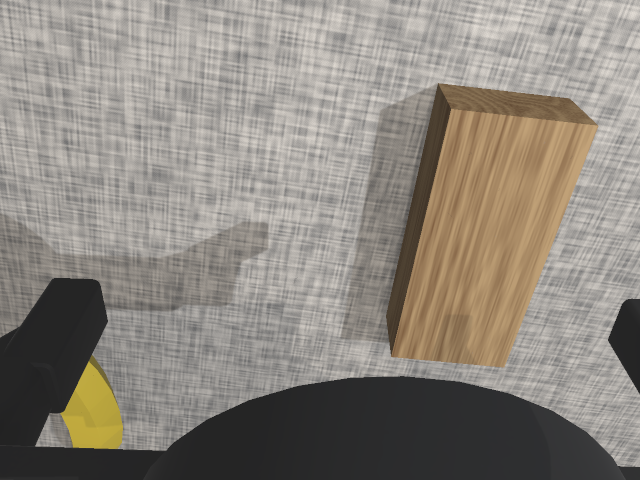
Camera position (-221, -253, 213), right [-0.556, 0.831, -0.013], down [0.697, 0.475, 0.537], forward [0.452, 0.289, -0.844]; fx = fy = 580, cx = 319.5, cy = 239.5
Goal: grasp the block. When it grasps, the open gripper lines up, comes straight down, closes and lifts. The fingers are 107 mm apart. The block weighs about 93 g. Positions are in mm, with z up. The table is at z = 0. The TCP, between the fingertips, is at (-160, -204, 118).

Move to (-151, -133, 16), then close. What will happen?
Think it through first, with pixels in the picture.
Open fingertips: (345, 234) and (612, 244)
Their height above the table: 16 mm
Way in: clear.
The fingers overlap it by 12 mm from their tips.
Width at the pads: 50 mm
Once gripped, the pads press on it about 5° from head-on.
Weight: about 93 g
Center of mass: (473, 237), 0 mm horizontally from the middle of where it's gripped
The pads can hold that.
Answer: It's held firmly, and lifts cleanly.

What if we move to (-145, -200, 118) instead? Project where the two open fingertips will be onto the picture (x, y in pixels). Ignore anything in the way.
(95, 353) and (573, 370)
